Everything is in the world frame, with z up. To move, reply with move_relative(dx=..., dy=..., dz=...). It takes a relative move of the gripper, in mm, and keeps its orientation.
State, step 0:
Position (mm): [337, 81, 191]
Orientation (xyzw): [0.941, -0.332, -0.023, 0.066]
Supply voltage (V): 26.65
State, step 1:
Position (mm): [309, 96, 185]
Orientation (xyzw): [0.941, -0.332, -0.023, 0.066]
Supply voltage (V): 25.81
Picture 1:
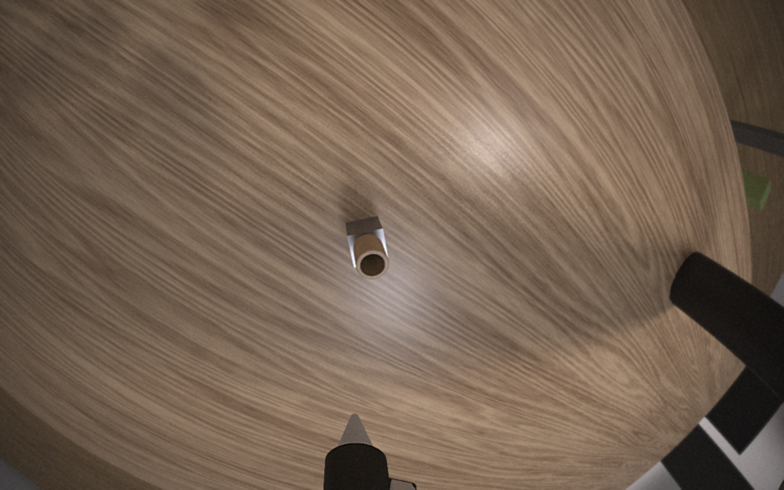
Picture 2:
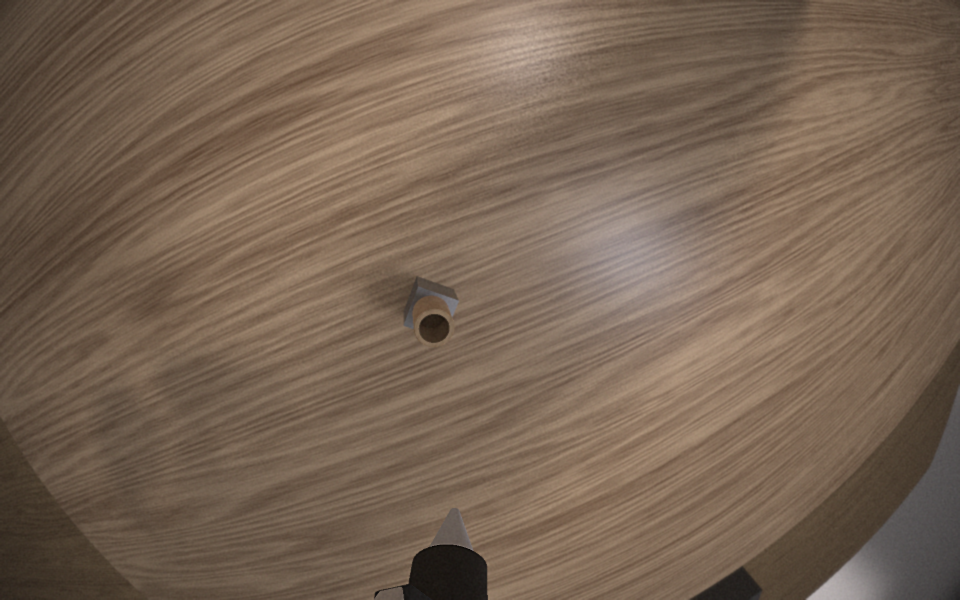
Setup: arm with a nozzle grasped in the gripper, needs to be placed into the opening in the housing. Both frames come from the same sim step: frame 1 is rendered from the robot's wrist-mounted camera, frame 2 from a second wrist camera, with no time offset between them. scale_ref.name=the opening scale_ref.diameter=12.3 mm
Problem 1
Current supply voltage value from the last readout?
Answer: 25.81 V

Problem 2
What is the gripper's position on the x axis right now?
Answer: 309
